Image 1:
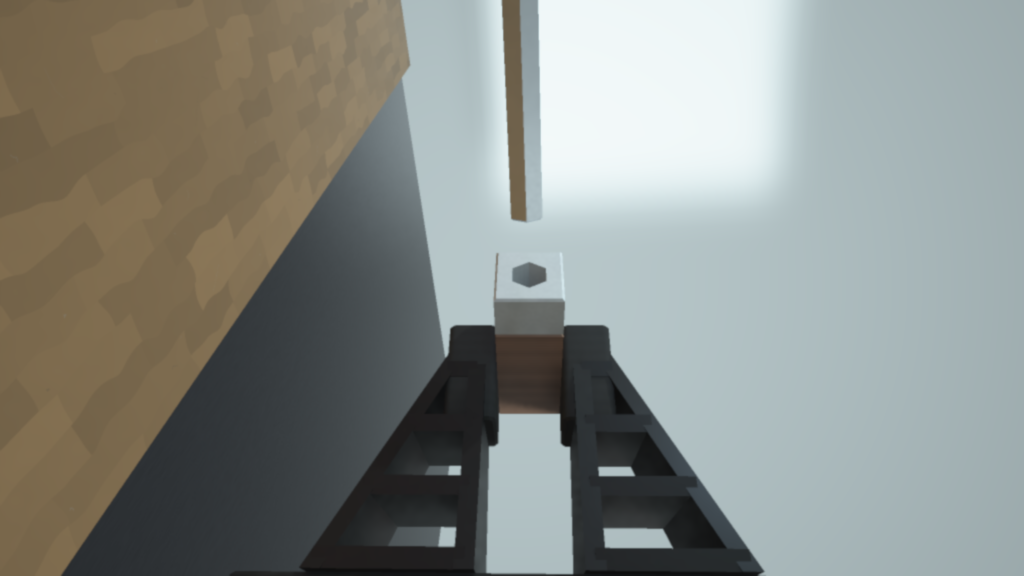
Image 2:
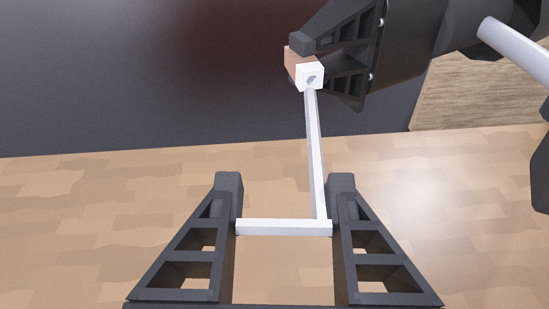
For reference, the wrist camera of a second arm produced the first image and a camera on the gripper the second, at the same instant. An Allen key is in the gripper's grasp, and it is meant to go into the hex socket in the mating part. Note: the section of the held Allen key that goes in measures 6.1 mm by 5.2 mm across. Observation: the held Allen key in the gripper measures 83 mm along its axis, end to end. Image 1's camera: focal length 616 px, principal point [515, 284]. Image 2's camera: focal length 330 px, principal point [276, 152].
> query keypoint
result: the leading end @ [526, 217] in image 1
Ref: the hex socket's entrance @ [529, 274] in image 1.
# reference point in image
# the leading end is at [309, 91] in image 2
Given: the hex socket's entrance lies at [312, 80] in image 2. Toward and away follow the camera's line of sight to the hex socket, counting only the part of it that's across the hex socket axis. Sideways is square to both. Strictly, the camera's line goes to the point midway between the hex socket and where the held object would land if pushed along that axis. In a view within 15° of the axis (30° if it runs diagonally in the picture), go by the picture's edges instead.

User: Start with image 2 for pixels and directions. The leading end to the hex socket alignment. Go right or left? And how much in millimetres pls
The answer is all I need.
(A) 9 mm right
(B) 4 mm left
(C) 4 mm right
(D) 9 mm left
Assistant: C

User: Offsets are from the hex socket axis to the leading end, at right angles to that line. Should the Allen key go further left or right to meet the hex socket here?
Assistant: right

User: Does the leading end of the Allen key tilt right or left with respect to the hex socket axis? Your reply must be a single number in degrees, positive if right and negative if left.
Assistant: 14
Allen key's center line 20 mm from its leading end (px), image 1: [523, 94]
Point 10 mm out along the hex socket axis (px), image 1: [529, 228]
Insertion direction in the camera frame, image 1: [0.02, 0.74, 0.67]
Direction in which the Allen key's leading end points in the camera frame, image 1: [0.04, 0.90, 0.44]
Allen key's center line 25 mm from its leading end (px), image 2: [312, 122]
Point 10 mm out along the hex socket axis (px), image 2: [318, 90]
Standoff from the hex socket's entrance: 9 mm
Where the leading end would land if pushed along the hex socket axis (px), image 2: [304, 82]
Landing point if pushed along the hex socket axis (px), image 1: [527, 258]
